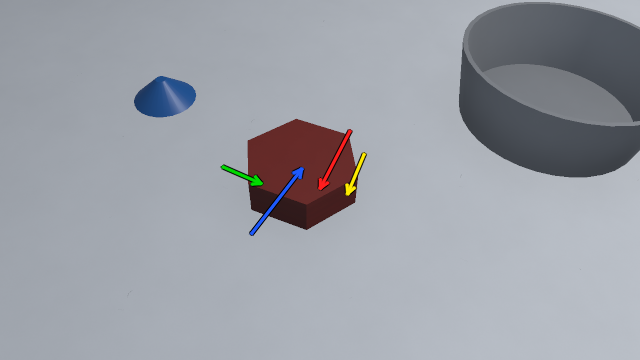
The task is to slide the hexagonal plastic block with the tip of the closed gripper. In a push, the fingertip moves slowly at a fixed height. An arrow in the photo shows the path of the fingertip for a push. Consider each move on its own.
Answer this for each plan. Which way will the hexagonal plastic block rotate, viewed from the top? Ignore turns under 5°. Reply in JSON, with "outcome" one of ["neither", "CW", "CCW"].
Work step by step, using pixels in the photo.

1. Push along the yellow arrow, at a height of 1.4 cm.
Center of mass: [301, 171]
Path: [364, 154] to [347, 193]
Looking along the push, its line passes 3.5 cm left of the center of mass.
Pushing on the left turns it clockwise.
Answer: {"outcome": "CW"}

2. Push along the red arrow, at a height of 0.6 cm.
Center of mass: [301, 171]
Path: [350, 131] to [320, 188]
Looking along the push, its line passes 1.6 cm left of the center of mass.
Pushing on the left turns it clockwise.
Answer: {"outcome": "CW"}
